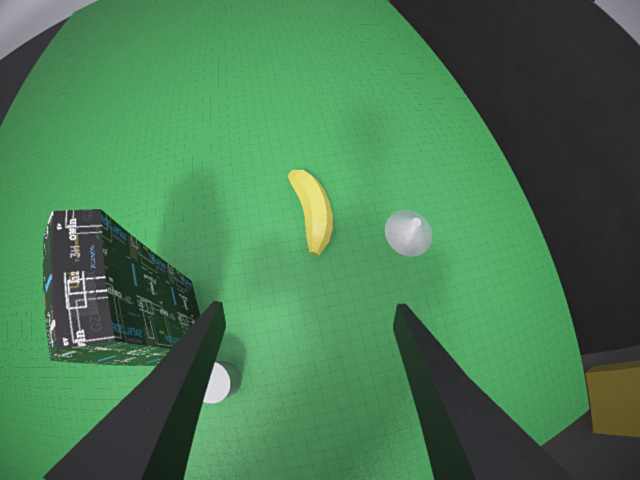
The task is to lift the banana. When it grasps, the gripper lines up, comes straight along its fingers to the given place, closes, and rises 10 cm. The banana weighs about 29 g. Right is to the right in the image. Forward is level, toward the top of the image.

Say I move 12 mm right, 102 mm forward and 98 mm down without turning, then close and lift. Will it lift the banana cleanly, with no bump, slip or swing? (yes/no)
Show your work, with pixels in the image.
Open fingertips: [274, 219] and [370, 220]
Their height above the table: 11 mm
Way in: clear.
The fingers overlap it by 19 mm from their tips.
Width at the pads: 25 mm
Once gripped, the pads press on it about 5° from head-on.
Weight: about 29 g
Center of mass: [313, 205]
The pads can hold that.
Answer: yes
